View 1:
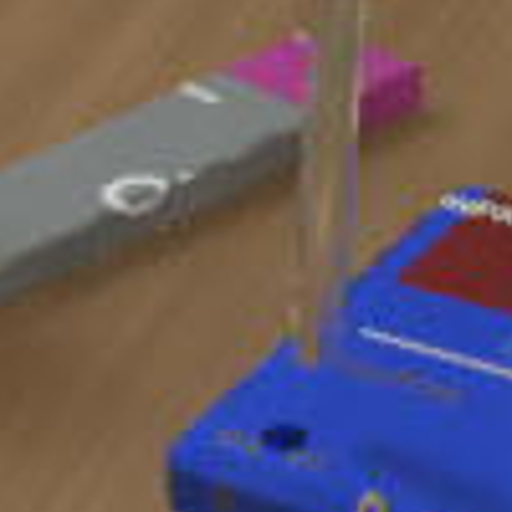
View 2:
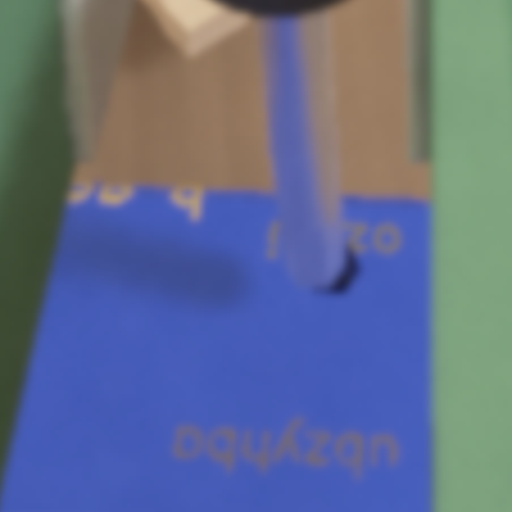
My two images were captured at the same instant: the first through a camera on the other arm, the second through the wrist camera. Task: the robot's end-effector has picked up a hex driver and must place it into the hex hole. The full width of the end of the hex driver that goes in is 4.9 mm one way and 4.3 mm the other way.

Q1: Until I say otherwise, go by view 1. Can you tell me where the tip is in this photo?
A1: (315, 358)
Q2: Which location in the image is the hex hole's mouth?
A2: (284, 437)
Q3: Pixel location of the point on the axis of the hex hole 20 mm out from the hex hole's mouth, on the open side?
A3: (285, 263)
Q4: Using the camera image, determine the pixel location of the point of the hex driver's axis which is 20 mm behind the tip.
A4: (326, 180)
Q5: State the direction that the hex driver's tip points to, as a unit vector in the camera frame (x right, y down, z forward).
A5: [0.07, 0.80, 0.59]
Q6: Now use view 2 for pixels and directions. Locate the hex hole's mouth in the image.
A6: (331, 267)
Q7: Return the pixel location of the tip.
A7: (314, 263)
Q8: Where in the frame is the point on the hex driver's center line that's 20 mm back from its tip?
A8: (302, 130)
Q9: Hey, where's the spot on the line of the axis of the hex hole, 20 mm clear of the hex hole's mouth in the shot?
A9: (335, 141)
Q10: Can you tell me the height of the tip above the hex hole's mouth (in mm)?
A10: 7.7
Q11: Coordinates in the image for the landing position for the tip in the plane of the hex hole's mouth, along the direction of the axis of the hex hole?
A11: (313, 308)
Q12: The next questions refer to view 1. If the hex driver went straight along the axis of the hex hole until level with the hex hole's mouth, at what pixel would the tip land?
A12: (314, 423)
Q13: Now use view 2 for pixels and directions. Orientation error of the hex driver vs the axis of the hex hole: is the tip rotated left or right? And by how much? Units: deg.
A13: 2.9° right
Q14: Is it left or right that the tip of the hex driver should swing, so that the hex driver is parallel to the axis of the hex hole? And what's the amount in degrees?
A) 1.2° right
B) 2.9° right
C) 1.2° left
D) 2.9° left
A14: D
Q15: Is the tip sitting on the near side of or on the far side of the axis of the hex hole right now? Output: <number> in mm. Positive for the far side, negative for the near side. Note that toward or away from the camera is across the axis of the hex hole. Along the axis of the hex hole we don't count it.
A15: -3.6
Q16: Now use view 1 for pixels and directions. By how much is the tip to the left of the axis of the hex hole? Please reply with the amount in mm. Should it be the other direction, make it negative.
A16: -2.9
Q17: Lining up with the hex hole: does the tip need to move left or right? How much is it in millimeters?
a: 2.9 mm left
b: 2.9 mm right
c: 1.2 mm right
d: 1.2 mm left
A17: a
